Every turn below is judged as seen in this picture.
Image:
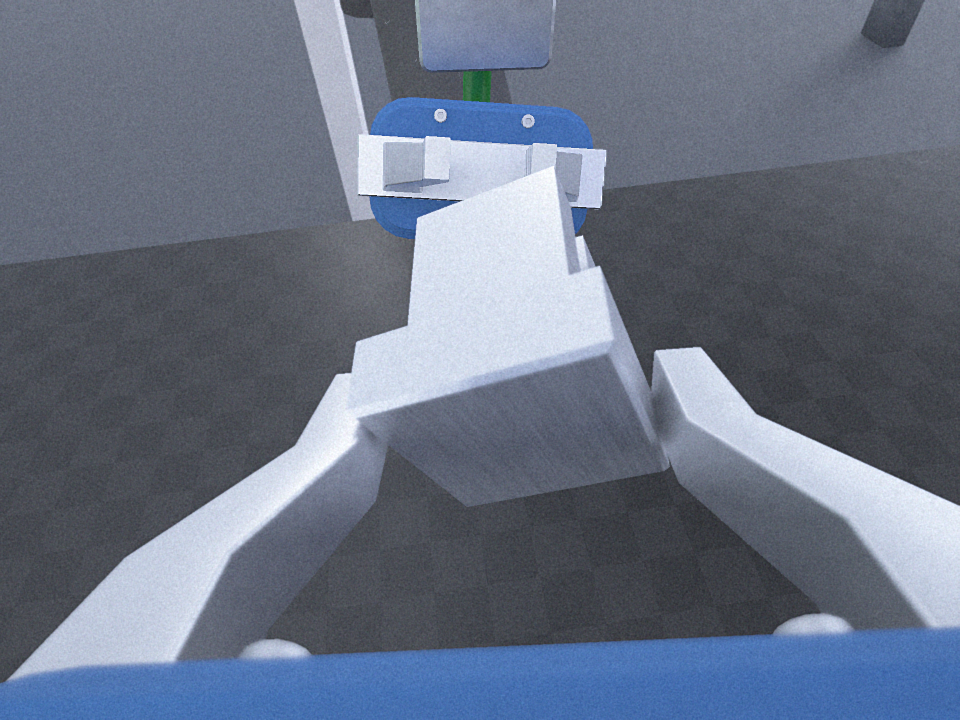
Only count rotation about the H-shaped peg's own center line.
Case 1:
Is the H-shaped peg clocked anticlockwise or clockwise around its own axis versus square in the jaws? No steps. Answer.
anticlockwise

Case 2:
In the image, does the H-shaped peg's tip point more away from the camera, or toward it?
away
